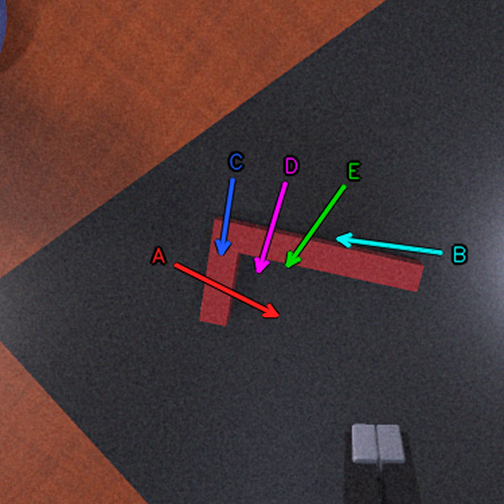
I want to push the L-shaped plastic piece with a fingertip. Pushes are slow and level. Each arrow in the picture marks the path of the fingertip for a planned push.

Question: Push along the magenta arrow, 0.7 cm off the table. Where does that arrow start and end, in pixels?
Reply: From [285, 183] to [258, 270]

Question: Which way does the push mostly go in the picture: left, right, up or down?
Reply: down

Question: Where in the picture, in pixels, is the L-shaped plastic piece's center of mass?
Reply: [291, 262]

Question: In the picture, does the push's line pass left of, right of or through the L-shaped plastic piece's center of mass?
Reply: Left of it

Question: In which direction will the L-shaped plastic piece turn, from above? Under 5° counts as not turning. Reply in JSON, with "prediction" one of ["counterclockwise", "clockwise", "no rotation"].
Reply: {"prediction": "counterclockwise"}
